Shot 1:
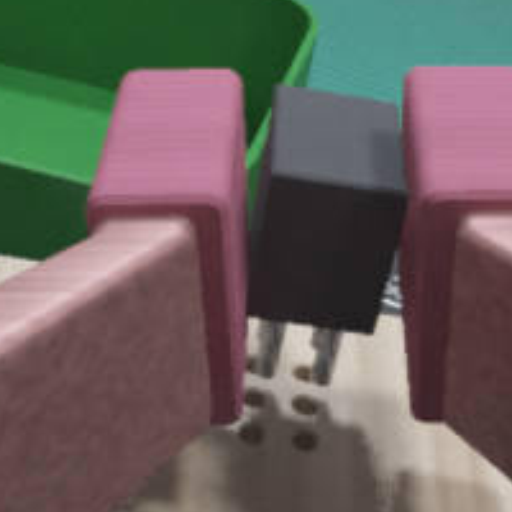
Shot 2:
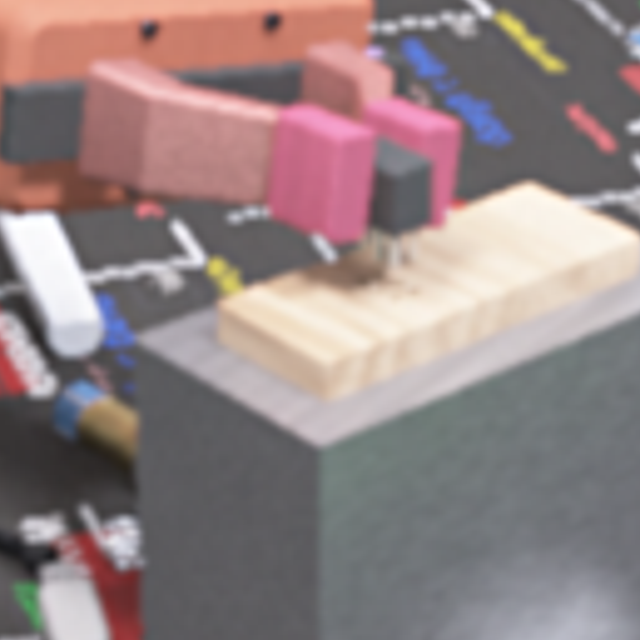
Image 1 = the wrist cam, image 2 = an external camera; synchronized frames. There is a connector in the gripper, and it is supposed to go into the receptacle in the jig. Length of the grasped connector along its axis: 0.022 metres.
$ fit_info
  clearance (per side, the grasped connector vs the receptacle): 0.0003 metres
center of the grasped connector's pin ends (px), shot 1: [293, 341]
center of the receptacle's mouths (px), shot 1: [279, 401]
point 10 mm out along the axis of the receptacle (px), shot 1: [297, 320]
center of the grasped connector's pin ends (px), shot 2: [387, 253]
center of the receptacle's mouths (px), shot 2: [387, 285]
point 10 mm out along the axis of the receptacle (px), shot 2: [387, 242]
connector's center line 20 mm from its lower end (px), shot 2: [388, 164]
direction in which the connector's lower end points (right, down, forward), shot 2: [-0.03, 0.86, 0.50]
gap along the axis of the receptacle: 7 mm
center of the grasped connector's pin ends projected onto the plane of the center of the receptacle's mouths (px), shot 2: [387, 286]
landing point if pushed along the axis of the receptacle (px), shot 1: [280, 400]
